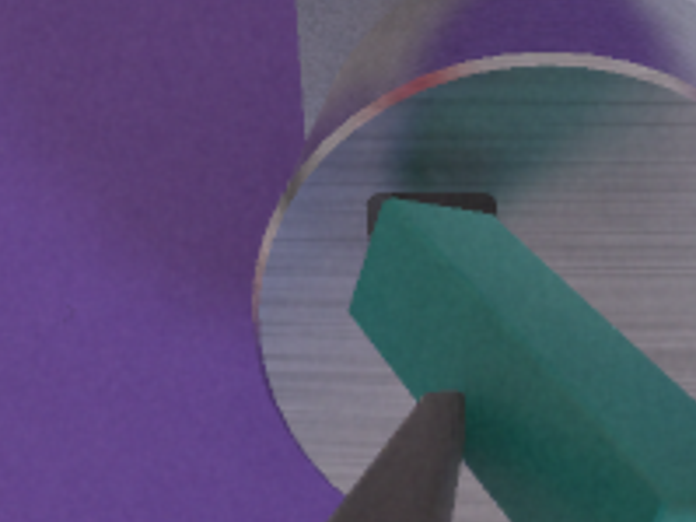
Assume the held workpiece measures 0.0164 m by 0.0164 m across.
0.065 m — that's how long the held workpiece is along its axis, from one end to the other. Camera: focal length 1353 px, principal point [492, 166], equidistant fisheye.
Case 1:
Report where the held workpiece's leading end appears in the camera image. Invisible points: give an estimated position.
[421, 264]

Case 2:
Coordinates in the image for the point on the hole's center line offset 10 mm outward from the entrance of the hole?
[427, 285]

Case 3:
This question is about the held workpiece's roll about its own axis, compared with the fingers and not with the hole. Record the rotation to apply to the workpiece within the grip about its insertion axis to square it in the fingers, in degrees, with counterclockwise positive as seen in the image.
+22°

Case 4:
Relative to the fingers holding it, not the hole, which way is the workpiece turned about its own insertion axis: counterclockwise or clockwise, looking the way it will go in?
Clockwise

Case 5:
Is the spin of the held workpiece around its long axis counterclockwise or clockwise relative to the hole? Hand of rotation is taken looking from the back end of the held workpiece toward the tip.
clockwise

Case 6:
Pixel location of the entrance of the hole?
[433, 252]

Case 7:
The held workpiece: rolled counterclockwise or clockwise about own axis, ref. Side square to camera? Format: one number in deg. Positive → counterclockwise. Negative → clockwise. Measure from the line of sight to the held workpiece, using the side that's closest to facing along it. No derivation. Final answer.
+34

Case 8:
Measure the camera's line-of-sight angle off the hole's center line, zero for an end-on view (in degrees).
27°

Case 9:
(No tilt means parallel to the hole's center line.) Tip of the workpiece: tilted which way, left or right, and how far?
28° to the left

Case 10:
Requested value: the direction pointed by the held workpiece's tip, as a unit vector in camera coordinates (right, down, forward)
[-0.44, -0.37, 0.82]

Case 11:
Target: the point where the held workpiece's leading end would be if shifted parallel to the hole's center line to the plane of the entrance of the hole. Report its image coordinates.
[430, 214]

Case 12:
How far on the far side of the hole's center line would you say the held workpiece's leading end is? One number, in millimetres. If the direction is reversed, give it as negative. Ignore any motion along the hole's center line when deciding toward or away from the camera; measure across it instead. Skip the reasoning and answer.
-5.5

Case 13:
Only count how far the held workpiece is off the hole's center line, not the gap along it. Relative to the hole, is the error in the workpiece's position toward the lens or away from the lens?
Toward the lens

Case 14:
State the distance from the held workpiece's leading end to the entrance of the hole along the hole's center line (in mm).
14.9 mm

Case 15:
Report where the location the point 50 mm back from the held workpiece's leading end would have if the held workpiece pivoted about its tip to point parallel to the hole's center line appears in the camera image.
[375, 502]
